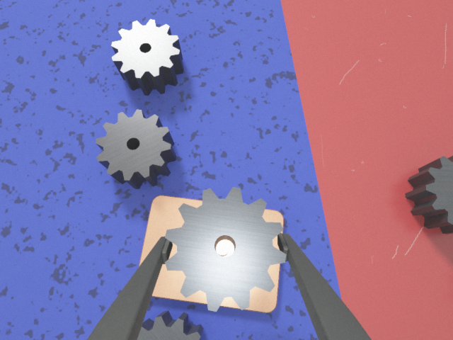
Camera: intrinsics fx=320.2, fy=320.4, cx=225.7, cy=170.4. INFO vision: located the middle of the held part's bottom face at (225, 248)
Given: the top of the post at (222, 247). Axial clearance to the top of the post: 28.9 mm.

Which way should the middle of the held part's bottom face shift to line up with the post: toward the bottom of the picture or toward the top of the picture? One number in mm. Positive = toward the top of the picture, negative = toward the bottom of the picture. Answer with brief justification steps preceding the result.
Leading end at (225, 248), post at (222, 247)
Gap along the axis ≈ 28.9 mm
Pushed straight on, it lands at (225, 251)
Its miss has a component of 3.7 px toward the bottom of the picture
Scale that way ≈ 1.91 px/mm
Offset = 3.7 / 1.91 = 1.9 mm
Answer: 1.9

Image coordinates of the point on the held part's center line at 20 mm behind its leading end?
(225, 246)

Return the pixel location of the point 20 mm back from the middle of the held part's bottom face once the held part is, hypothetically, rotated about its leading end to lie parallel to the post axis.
(225, 246)
